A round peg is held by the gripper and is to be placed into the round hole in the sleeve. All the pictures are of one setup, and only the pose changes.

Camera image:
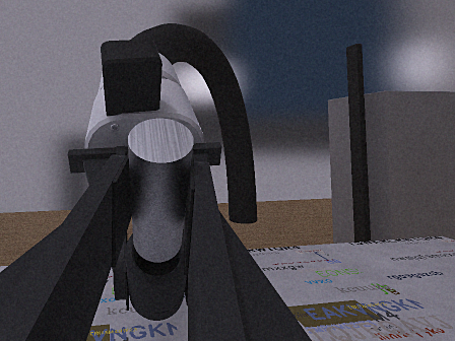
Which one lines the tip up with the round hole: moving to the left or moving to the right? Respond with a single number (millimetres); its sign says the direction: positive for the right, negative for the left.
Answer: 0.0
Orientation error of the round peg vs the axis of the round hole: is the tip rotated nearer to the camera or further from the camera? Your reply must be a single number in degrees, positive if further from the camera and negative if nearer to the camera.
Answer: 0.0
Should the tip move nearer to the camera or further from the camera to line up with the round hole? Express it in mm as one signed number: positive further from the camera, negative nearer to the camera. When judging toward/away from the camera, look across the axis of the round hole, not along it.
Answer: 0.1
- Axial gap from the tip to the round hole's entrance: 7.9 mm

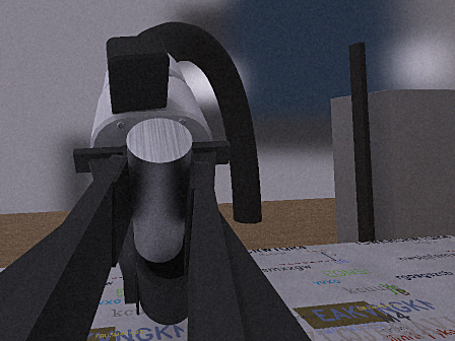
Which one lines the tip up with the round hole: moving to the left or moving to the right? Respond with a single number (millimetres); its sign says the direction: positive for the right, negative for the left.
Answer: 3.5
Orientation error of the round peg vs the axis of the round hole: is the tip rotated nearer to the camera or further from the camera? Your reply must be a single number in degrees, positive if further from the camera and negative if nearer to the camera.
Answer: 0.0
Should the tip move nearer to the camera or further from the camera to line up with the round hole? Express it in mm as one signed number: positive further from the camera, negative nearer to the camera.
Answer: -2.4
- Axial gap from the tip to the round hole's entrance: 4.2 mm

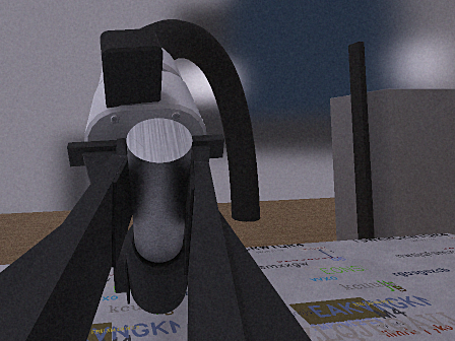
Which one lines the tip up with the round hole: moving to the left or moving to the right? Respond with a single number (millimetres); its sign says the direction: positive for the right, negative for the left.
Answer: 0.0
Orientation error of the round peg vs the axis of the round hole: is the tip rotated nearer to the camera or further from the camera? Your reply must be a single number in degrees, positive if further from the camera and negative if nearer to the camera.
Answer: 0.0
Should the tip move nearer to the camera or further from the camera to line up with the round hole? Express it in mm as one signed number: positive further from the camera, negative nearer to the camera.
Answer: 0.0
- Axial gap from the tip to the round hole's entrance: 1.6 mm
